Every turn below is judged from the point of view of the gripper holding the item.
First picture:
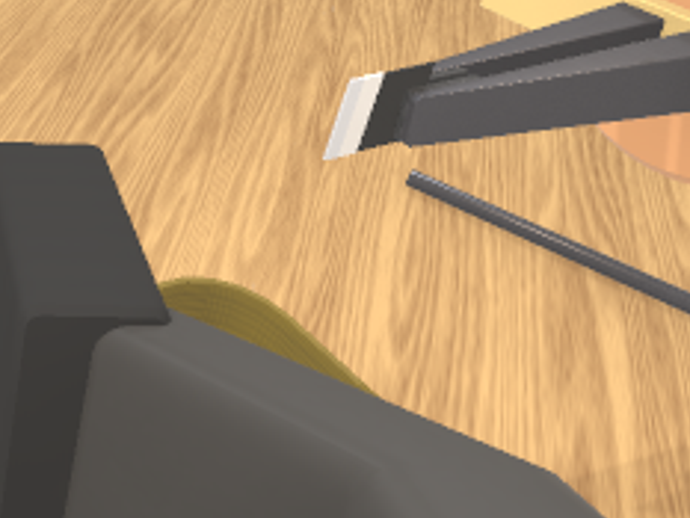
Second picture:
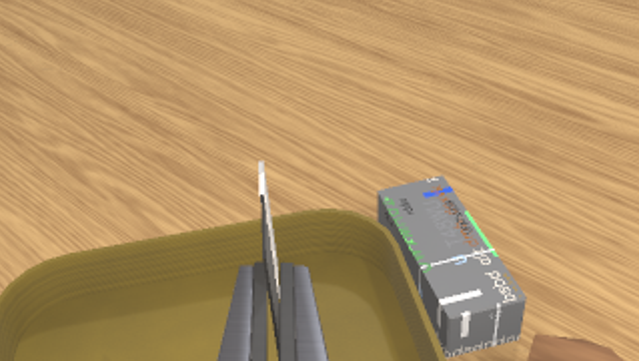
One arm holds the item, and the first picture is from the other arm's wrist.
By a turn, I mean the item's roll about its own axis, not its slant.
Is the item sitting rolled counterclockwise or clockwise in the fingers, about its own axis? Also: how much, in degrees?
6° counterclockwise
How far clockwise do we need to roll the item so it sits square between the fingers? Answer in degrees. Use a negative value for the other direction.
+6
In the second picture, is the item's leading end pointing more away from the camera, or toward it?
Away
